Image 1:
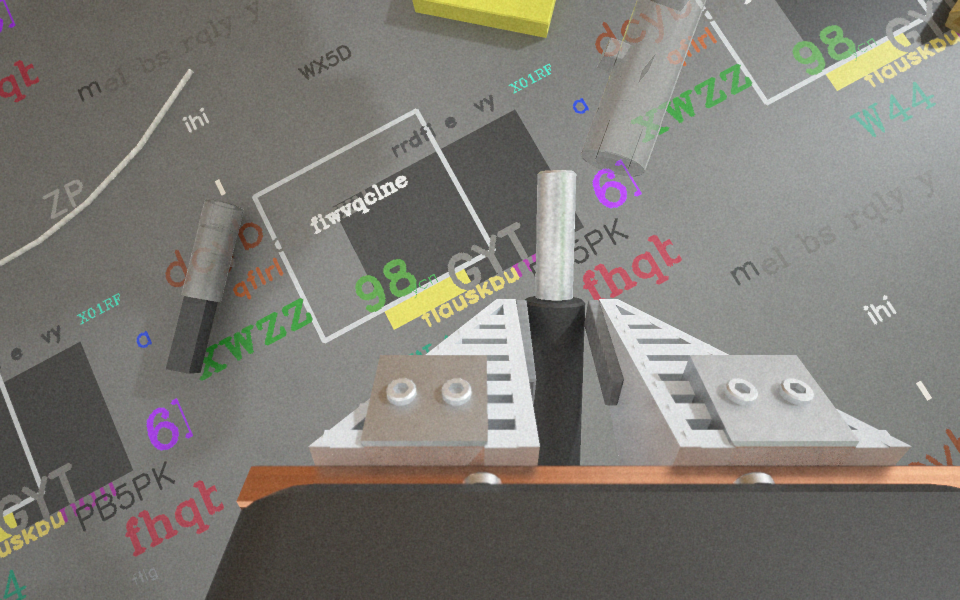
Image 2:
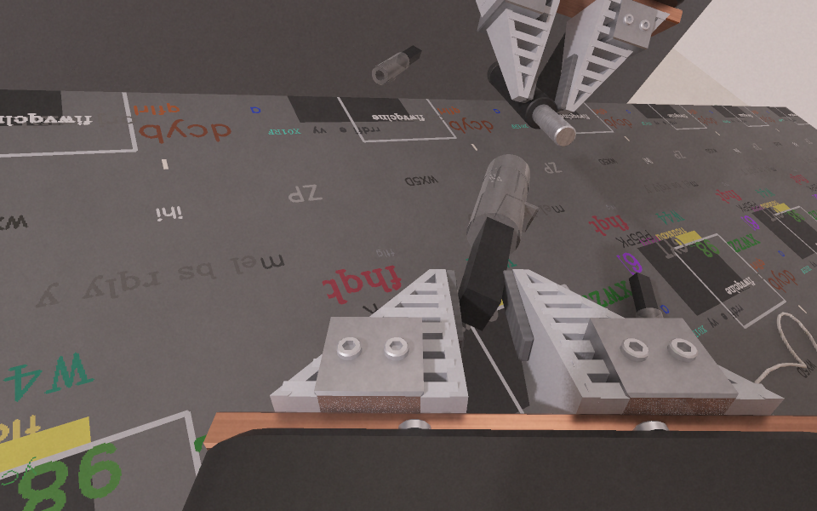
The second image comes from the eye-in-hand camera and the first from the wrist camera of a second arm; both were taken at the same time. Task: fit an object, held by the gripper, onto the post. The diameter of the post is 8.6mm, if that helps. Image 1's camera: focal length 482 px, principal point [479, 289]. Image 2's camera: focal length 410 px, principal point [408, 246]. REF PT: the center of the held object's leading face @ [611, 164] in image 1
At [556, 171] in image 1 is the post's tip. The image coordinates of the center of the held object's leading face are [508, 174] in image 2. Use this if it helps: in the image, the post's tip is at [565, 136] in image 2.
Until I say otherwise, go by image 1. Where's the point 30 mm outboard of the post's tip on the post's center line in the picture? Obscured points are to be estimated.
[560, 28]

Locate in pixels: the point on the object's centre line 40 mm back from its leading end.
[664, 17]

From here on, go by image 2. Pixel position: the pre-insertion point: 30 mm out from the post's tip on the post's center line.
[599, 169]

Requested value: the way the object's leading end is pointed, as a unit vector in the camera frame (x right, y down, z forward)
[0.29, -0.55, 0.78]

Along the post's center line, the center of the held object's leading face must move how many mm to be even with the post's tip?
4 mm

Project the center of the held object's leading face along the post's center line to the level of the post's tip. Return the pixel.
[505, 170]

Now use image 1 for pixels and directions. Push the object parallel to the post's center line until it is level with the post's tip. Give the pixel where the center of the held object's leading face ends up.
[611, 178]

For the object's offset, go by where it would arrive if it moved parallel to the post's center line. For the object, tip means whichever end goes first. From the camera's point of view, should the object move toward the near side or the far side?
Toward the near side.

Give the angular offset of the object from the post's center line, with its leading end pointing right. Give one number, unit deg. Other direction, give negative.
-17.8

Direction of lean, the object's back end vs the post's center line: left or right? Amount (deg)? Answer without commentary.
Right, 17.8°

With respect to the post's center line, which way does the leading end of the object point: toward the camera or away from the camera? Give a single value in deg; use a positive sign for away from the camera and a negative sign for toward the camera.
-10.2

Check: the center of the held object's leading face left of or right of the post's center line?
Right

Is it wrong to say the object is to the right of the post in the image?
No

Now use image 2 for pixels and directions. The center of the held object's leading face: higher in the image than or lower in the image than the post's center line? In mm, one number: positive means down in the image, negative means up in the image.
14

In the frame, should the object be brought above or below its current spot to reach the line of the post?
Above

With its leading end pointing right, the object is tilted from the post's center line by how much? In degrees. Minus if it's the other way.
20.4
